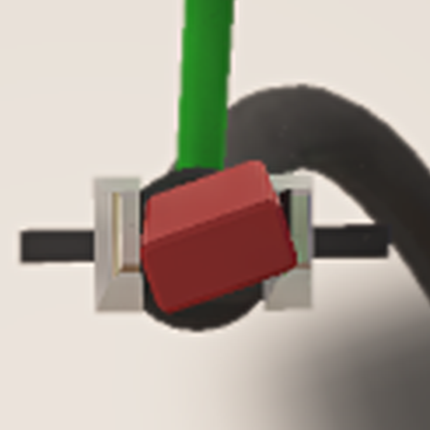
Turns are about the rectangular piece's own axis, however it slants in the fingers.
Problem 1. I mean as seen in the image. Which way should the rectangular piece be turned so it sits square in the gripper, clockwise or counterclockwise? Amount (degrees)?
Clockwise, 19°
